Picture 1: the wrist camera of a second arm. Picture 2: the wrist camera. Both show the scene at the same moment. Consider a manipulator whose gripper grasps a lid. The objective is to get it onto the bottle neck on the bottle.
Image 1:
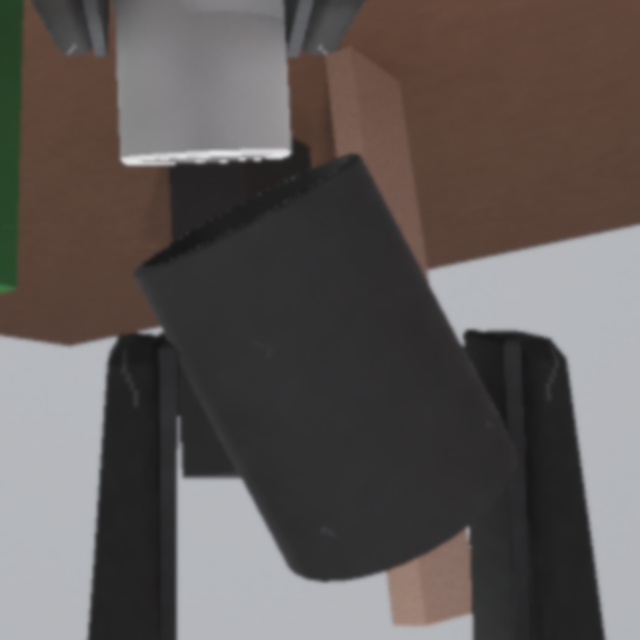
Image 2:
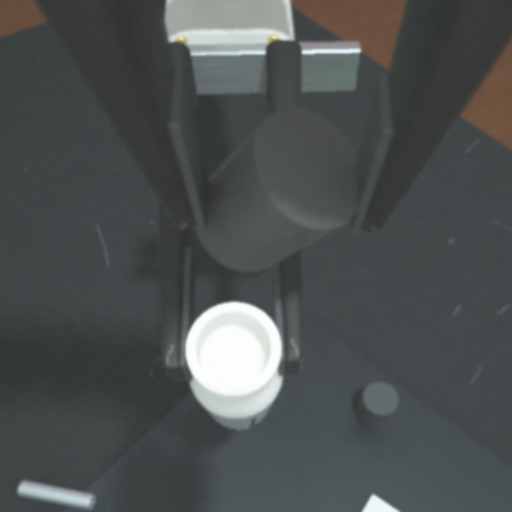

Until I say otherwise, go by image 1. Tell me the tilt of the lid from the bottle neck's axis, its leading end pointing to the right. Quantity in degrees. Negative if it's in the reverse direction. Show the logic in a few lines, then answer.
Leading end at [244, 211]
30 mm back along its center line: [389, 484]
If it were straight, that would be at [259, 525]
The difference has a component of 133.4 px to the right
At about 10.38 px/mm, that's 133.4 / 10.38 = 12.9 mm
Its tail end leans asin(12.9 / 30) = 25° that way, so its leading end points to the left
Answer: -25

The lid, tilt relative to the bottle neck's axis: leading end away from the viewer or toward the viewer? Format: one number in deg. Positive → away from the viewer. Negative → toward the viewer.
-3

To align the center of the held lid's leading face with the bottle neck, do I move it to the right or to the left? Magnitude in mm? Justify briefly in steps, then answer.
Leading end at [244, 211], bottle neck at [206, 158]
Gap along the axis ≈ 6.3 mm
Pushed straight on, it lands at [241, 146]
Its miss has a component of 35.6 px to the right
Scale that way ≈ 8.81 px/mm
Offset = 35.6 / 8.81 = 4.0 mm
Answer: left, 4.0 mm

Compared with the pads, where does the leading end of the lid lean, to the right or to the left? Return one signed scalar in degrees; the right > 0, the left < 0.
-28

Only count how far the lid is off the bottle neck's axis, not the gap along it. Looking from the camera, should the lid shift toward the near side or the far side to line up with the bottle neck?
Far side

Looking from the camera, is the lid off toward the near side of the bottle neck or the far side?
Near side
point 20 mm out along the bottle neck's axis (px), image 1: [213, 315]
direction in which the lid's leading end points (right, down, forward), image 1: [-0.47, -0.88, 0.01]
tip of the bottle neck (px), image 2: [233, 347]
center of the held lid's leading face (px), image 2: [242, 221]
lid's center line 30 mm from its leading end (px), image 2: [308, 170]
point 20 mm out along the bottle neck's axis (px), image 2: [231, 329]
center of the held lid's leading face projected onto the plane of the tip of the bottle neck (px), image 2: [242, 231]

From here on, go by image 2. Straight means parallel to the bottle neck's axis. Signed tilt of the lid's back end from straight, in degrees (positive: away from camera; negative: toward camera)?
-2°

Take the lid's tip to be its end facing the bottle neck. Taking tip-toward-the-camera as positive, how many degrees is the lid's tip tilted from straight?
-2 degrees
